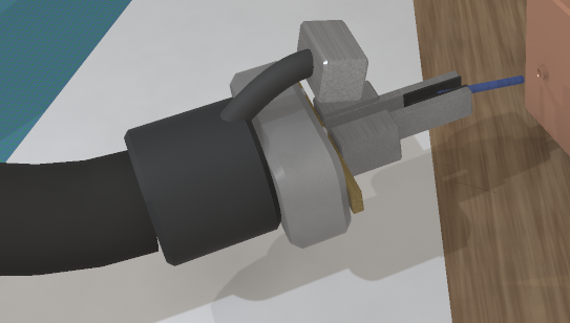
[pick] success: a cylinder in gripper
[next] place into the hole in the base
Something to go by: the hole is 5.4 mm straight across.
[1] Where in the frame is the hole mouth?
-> (539, 72)
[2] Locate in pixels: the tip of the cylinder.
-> (522, 79)
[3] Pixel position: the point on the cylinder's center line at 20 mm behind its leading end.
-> (496, 84)
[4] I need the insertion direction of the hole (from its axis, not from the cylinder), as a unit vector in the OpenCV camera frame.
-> [0.88, -0.34, 0.32]
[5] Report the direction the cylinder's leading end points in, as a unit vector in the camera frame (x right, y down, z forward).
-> [0.79, -0.16, 0.59]
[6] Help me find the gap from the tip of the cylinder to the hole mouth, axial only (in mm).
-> 10.4
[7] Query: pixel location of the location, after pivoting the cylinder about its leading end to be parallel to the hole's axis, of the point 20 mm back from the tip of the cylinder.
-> (492, 90)
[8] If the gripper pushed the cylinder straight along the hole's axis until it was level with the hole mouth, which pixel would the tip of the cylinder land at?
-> (537, 73)
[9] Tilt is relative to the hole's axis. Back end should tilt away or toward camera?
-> away
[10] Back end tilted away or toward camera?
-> toward
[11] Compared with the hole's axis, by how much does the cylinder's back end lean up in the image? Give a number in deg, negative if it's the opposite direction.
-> 7
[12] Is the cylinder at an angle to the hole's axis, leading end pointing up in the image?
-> No
